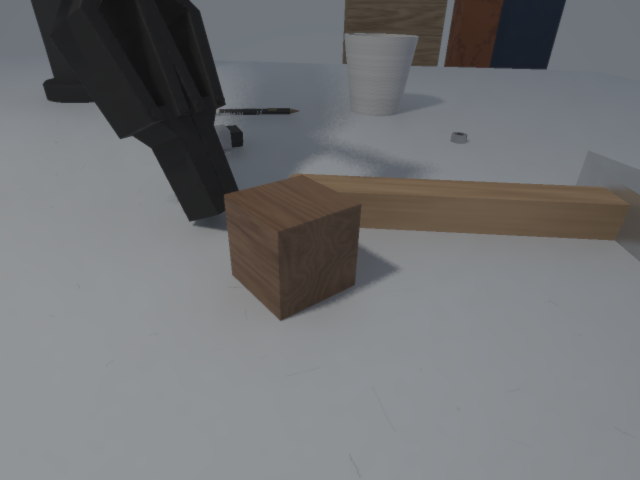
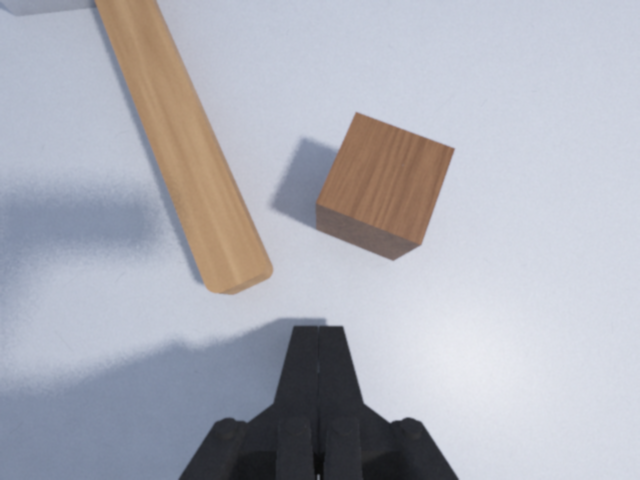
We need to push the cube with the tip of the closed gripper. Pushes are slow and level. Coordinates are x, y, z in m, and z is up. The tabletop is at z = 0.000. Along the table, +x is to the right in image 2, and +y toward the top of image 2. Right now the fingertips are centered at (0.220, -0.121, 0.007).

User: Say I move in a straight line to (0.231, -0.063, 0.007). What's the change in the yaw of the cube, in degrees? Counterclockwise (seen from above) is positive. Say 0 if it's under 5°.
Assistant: -20

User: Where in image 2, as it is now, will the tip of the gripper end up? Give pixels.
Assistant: (342, 213)

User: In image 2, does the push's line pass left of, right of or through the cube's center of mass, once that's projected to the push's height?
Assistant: Left of it

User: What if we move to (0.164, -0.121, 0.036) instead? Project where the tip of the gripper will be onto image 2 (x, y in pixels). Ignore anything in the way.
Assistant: (129, 367)
